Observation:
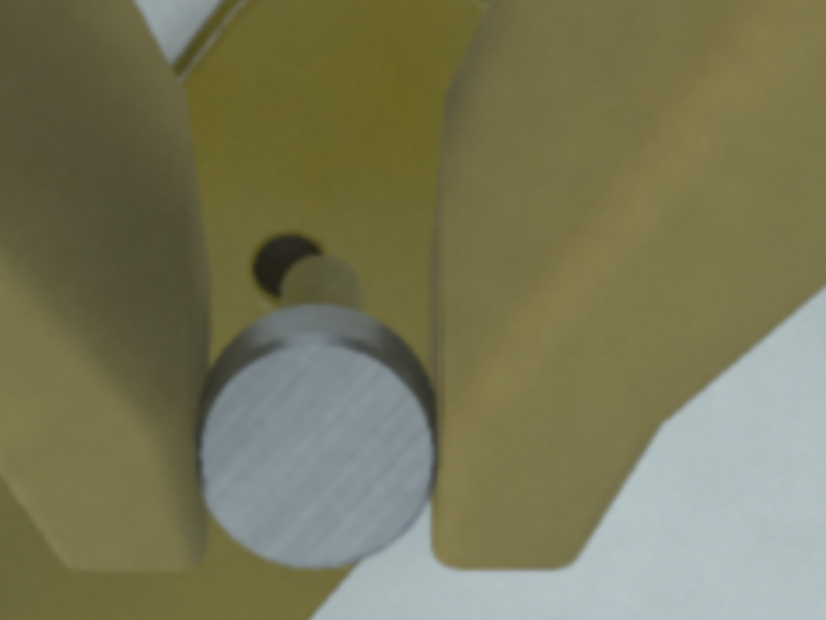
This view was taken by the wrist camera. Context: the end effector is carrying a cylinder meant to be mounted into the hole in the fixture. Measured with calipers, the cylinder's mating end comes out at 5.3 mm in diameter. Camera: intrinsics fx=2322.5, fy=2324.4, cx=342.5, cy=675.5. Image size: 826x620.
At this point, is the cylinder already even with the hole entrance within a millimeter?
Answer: no
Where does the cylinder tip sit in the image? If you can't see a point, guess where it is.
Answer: [321, 292]
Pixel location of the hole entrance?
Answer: [290, 273]
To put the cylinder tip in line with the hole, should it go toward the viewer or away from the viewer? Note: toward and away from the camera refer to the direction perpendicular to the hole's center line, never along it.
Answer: away
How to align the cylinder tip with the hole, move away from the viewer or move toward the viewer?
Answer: away
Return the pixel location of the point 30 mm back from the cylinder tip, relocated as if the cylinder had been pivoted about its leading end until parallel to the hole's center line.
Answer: [348, 448]
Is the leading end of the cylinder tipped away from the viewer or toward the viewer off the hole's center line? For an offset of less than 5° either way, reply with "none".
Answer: none
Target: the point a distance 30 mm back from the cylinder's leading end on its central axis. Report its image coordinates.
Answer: [317, 443]
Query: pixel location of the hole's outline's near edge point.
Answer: [284, 236]
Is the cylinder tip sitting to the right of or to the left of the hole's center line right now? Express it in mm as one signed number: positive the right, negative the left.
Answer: 2
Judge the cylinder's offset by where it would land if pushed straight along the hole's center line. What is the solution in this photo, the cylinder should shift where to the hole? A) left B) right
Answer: A
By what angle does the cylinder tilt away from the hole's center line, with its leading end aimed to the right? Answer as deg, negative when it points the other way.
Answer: 3
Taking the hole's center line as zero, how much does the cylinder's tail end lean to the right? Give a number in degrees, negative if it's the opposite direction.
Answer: -3
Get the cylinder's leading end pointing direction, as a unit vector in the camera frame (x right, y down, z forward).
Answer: [0.00, -0.42, 0.91]
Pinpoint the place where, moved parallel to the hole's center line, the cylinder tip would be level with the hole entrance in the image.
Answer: [312, 234]
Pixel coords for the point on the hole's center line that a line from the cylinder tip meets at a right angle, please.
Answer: [297, 334]
